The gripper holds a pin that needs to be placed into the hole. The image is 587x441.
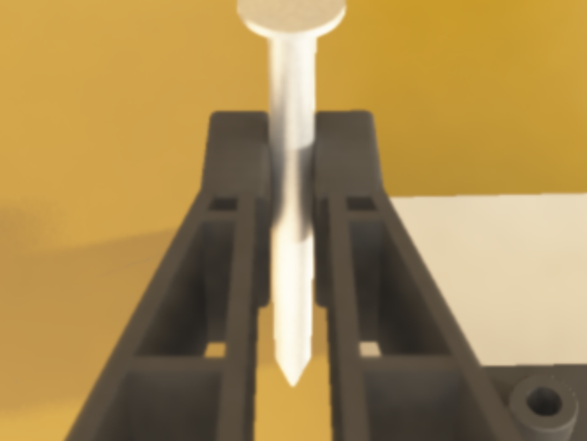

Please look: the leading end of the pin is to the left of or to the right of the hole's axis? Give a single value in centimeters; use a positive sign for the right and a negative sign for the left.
-4.24
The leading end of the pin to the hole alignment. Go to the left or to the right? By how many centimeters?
Right, 4.24 cm
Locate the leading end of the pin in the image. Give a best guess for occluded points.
(292, 383)
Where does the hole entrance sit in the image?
(543, 401)
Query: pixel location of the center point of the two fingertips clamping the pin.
(291, 164)
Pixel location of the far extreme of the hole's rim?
(544, 386)
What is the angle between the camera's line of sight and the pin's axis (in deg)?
34°
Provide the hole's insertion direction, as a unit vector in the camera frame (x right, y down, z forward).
[0.00, 0.70, 0.72]
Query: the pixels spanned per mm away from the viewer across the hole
4.9
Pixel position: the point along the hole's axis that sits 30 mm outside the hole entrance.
(575, 288)
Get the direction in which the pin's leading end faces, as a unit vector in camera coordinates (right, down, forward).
[0.00, 0.69, 0.73]
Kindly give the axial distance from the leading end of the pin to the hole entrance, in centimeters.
0.28 cm
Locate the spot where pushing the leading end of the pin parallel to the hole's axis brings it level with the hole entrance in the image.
(292, 393)
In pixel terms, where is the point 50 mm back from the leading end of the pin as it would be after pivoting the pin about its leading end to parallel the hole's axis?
(291, 173)
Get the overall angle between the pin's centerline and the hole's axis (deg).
1°
